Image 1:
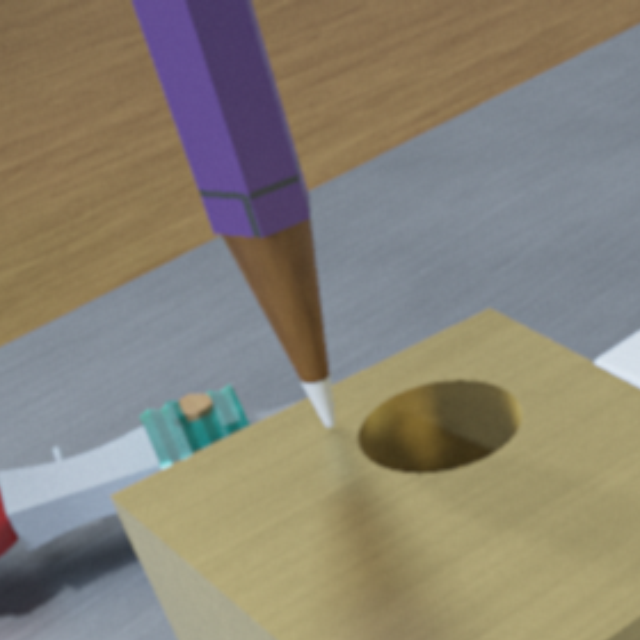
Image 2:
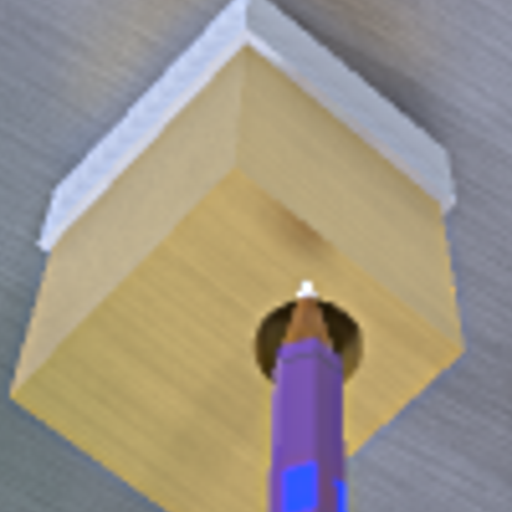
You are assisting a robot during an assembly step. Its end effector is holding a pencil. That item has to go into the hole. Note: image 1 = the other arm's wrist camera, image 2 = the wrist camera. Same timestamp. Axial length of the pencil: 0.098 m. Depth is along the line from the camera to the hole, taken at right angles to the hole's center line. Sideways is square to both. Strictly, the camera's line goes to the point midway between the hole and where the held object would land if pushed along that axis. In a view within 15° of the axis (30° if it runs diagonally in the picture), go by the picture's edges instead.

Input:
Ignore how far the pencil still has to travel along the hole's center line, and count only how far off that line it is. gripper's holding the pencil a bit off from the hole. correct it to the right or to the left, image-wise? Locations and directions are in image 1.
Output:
to the right
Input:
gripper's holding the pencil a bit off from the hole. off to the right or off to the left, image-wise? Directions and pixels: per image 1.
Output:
to the left
